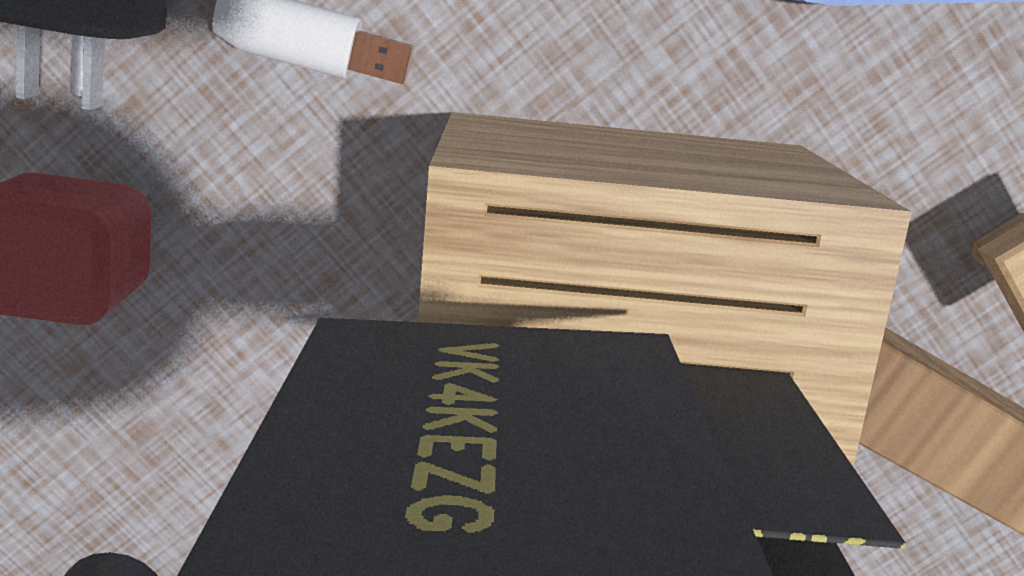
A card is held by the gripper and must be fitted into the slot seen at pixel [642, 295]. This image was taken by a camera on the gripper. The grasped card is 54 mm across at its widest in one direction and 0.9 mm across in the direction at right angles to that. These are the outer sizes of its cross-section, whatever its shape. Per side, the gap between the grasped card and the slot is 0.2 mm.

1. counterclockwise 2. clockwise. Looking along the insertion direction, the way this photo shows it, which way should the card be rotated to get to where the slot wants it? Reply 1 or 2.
2
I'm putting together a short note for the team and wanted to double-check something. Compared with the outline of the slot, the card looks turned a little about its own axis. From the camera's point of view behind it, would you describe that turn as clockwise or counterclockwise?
Counterclockwise
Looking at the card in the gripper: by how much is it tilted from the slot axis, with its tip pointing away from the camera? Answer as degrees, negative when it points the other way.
0
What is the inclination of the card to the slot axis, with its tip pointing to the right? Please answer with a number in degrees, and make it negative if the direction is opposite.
0
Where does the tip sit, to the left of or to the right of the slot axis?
Left
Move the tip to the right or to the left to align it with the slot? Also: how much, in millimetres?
Right, 24.4 mm
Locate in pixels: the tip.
[494, 328]
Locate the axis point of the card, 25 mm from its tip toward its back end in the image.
[491, 394]
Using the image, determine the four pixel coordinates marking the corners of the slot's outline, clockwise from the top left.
[487, 278], [797, 306], [796, 313], [486, 285]
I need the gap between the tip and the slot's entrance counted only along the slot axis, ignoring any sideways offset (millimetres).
12.6 mm
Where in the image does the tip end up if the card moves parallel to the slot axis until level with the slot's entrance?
[495, 301]
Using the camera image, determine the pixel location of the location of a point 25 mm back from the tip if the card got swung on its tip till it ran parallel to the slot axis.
[491, 394]
